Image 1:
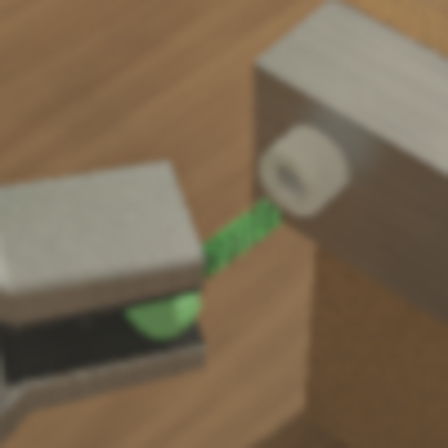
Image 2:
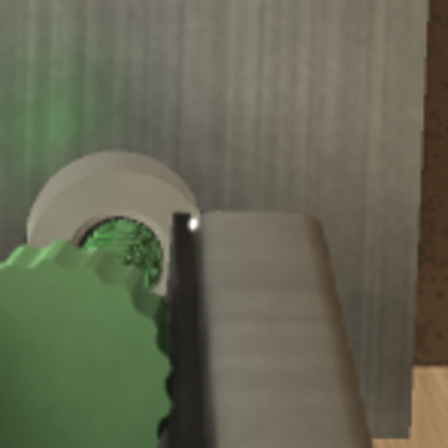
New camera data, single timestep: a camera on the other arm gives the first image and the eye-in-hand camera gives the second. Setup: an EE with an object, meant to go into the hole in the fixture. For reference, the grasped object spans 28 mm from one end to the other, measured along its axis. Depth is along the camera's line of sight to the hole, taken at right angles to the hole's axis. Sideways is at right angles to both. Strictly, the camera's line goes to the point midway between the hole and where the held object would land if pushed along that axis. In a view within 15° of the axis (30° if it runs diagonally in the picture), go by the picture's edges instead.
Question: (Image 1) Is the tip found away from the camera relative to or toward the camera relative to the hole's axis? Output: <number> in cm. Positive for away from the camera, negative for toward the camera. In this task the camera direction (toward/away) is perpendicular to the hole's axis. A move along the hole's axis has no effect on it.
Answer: -0.09

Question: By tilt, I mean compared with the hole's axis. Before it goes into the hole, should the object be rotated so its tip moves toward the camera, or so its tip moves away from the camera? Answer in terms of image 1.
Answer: It should be rotated so its tip moves toward the camera.

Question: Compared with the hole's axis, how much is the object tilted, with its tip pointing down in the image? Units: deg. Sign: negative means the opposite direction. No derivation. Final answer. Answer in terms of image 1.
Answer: 4.6

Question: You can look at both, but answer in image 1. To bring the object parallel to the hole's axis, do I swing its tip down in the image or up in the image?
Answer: Up

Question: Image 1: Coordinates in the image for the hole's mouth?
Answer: [288, 184]

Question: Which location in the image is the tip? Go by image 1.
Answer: [271, 213]

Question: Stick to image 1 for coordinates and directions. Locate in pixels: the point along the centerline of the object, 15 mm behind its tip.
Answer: [207, 259]

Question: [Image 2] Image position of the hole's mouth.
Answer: [119, 263]

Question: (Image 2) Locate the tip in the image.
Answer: [123, 258]

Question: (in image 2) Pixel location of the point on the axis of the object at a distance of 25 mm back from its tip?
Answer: [59, 365]

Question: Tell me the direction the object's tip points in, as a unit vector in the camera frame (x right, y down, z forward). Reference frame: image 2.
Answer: [0.15, -0.08, 0.99]

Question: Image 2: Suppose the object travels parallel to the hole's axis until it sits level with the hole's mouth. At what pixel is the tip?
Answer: [119, 236]

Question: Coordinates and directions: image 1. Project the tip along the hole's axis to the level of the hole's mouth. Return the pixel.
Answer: [297, 189]

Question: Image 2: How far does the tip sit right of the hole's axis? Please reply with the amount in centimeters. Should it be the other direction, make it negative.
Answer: 0.00
